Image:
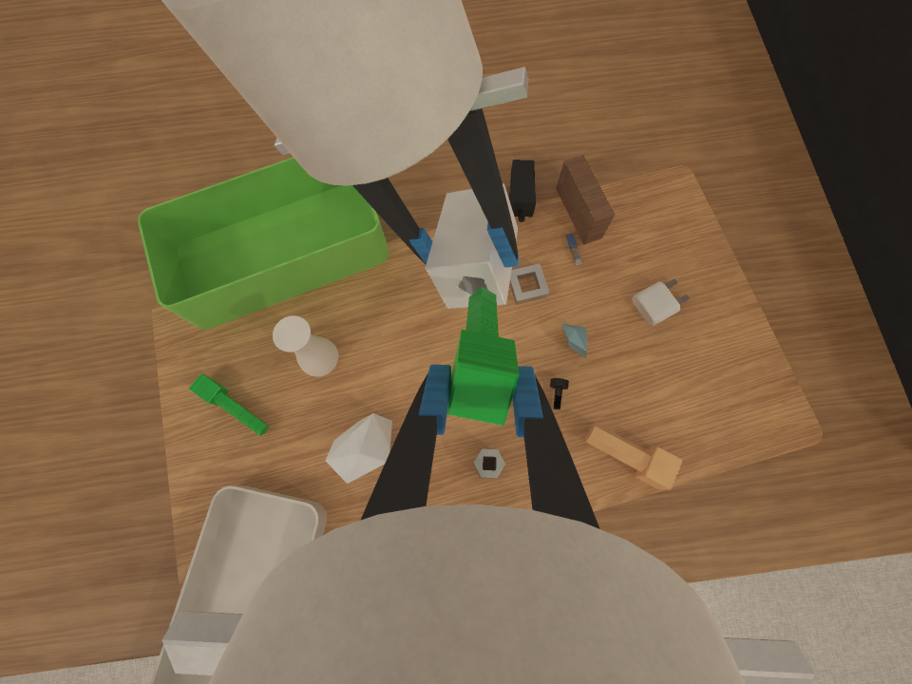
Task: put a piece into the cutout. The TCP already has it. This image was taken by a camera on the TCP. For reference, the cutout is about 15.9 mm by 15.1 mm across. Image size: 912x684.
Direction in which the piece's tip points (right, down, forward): [0.06, -0.41, 0.91]
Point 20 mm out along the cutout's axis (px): (466, 317)
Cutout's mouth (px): (473, 286)

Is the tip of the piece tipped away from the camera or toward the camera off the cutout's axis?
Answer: Away

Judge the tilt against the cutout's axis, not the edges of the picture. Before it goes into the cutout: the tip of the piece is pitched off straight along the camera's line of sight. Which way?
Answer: Away from the lens
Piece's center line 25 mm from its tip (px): (482, 318)

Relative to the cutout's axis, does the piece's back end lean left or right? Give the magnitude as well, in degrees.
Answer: Right, 3°
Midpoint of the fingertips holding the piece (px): (481, 374)

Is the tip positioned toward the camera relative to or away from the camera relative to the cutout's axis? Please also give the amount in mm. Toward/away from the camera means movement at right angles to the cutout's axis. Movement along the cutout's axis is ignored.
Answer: Toward, 2.4 mm

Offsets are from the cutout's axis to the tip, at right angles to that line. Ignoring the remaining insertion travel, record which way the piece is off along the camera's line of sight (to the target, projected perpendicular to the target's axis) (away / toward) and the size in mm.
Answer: Toward, 2.4 mm

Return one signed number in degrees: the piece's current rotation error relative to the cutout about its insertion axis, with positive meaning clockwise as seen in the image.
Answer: 27

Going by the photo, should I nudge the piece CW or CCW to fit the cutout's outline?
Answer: Nudge it 27° CCW.

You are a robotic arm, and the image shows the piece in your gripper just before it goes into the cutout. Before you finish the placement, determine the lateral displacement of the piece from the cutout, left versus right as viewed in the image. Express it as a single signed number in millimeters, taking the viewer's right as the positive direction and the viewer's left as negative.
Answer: +6.2 mm

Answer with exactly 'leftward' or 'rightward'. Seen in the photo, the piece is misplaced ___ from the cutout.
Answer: rightward
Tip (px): (482, 300)
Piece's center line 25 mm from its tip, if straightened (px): (475, 341)
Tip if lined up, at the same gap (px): (470, 300)
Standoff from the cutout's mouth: 9.2 mm
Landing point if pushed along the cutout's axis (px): (485, 286)
